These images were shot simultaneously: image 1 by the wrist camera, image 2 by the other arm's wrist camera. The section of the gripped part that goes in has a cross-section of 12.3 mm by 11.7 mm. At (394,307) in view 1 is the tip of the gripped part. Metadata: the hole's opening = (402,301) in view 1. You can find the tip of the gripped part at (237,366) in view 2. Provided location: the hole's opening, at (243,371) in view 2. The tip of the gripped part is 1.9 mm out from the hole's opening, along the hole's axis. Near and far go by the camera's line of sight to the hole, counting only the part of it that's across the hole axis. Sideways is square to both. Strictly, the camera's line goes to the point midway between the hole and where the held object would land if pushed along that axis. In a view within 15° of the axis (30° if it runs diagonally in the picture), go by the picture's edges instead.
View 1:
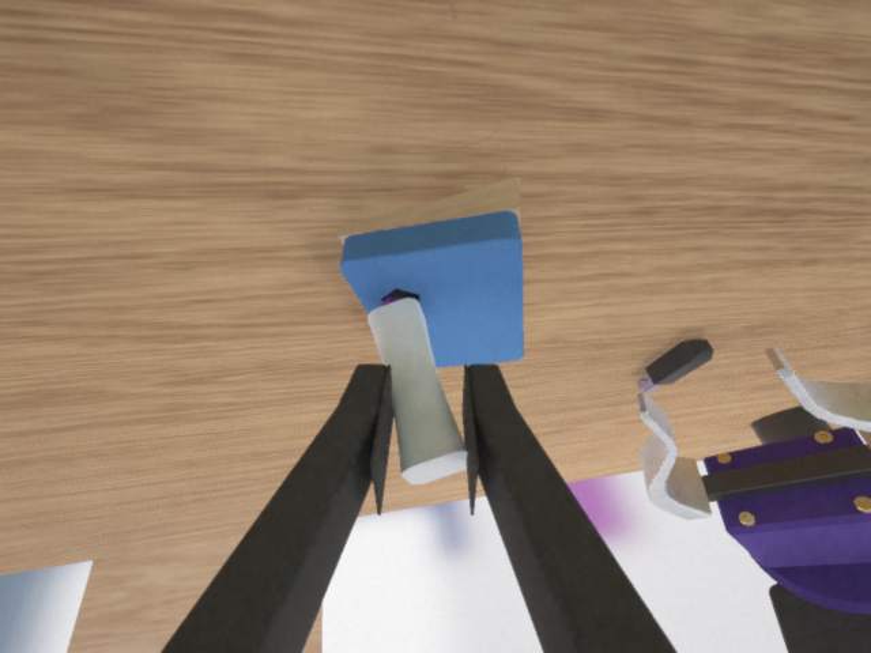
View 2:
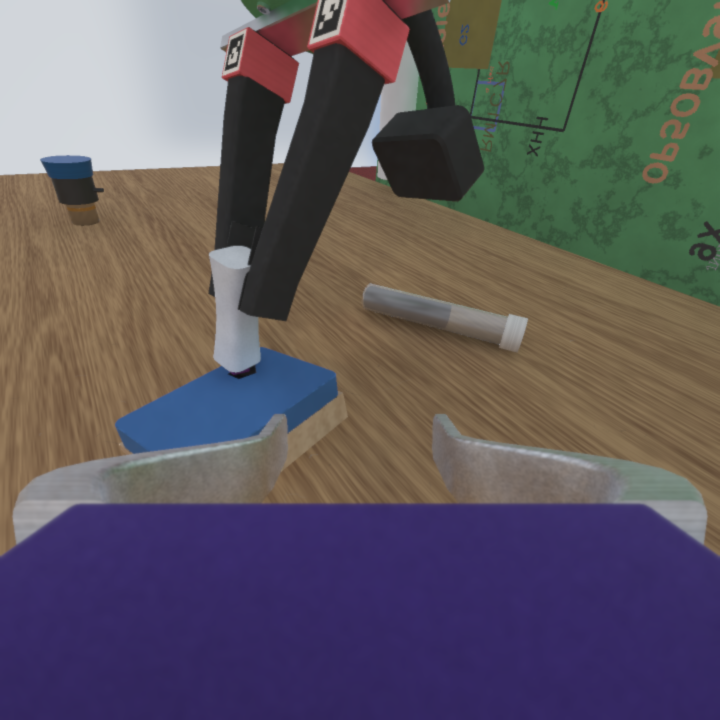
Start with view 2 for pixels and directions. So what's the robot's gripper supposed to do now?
Swing the gripped part's tail end 10.4° to the left and 13.0° away from the viewer, pivoting on its leading end. Move the gripped part 0.20 cm to the right and 0.22 cm toward the viewer. Then guide it straight in.

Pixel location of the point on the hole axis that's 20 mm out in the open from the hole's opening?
(233,332)

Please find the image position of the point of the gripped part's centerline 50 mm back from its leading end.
(237,269)

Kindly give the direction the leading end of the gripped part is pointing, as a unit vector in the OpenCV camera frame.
[-0.18, 0.78, 0.60]

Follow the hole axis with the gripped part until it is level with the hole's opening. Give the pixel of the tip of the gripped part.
(238,370)

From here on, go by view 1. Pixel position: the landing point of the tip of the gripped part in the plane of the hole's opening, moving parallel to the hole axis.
(394,303)
